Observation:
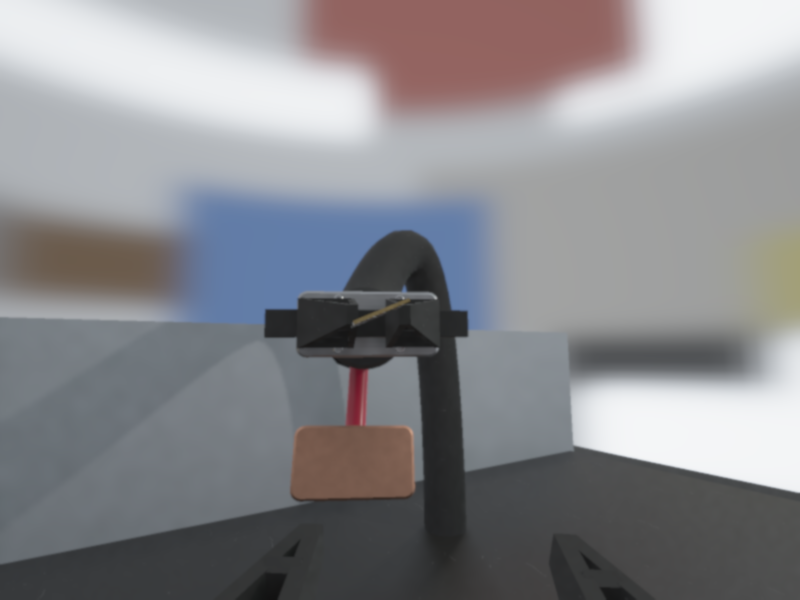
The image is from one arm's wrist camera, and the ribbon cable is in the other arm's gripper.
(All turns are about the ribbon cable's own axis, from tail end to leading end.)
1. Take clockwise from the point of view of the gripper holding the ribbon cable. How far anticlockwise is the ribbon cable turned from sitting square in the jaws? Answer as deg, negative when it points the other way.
-23

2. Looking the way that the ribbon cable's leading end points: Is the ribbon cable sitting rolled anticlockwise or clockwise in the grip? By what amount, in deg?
Clockwise, 23°

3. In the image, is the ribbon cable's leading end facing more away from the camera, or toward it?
Toward
